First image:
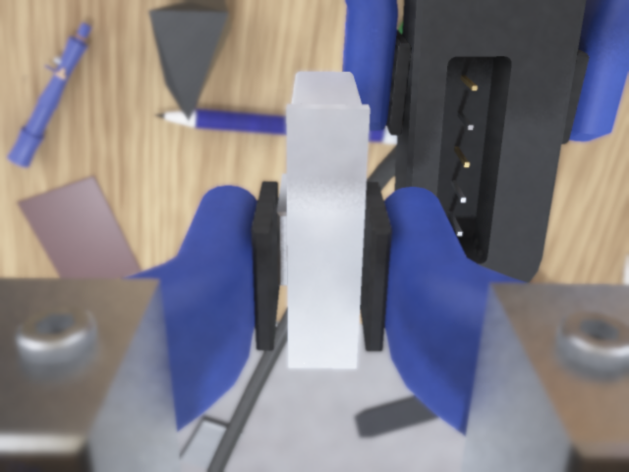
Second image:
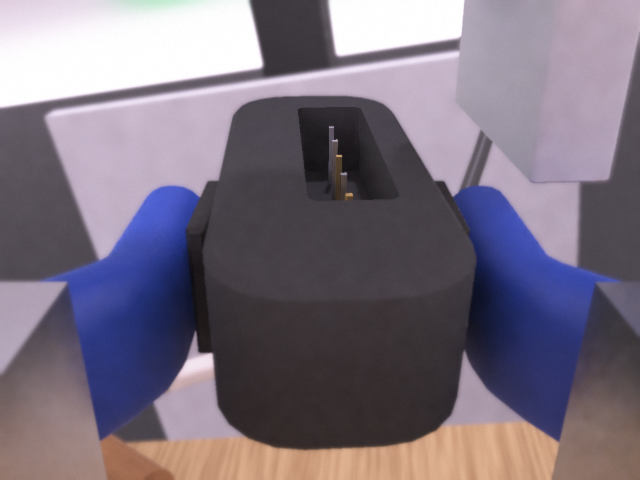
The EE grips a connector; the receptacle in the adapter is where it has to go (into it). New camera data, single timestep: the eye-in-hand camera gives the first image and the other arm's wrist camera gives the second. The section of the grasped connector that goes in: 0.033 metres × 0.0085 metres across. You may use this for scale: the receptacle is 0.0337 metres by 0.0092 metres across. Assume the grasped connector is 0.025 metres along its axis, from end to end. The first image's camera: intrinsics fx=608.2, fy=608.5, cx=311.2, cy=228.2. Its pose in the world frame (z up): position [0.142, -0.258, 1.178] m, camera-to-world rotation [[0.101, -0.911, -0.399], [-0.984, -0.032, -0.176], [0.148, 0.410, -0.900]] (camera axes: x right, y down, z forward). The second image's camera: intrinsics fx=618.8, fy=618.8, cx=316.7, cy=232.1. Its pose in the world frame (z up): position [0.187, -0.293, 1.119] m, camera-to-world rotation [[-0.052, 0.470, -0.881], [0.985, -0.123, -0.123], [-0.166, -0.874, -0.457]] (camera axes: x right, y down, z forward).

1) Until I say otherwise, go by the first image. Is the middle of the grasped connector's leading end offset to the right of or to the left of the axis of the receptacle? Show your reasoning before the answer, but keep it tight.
Leading end at [322, 177], receptacle at [468, 167]
Gap along the axis ≈ 0.3 mm
Pushed straight in, it lands at [322, 177]
Its miss has a component of 142.5 px to the left
Scale that way ≈ 6.48 px/mm
Offset = 142.5 / 6.48 = 22.0 mm
=> Left
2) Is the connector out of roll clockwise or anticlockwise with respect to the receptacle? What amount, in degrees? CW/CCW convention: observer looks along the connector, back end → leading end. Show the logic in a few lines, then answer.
Across its leading end, its midline runs from [295, 177] to [349, 178]
Matched to the receptacle, that would run from [295, 178] to [349, 177]
So it's rolled about 1° clockwise
=> 1° clockwise
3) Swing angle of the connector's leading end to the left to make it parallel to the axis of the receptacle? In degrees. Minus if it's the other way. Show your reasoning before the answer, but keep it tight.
Leading end at [322, 177]
20 mm back along its center line: [324, 233]
If it were straight, that would be at [321, 232]
The difference has a component of 1.9 px to the right
At about 7.8 px/mm, that's 1.9 / 7.8 = 0.2 mm
Its back end leans asin(0.2 / 20) = 1° that way, so its leading end points to the left
=> -1
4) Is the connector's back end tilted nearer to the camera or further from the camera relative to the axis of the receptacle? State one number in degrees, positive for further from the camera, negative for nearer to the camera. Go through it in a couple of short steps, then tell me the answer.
If it were straight, the connector would be seen about 20° from end-on
It's seen about 20° from end-on
Its back end leans 20 - 20 = 0°
=> 0
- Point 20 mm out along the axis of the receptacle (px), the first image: [503, 220]
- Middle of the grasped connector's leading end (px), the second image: [517, 134]
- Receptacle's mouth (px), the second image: [339, 144]
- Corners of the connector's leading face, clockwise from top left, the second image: [453, 102], [509, 100], [611, 182], [529, 184]
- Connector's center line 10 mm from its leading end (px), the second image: [528, 53]
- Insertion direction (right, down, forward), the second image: [0.00, 0.89, 0.45]
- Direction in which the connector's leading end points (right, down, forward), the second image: [0.01, 0.90, 0.45]
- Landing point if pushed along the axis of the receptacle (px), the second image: [517, 137]
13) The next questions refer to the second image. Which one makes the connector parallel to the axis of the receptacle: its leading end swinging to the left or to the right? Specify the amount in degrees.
1° left
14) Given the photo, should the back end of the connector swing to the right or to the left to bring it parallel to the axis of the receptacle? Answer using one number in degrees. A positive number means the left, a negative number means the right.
-1
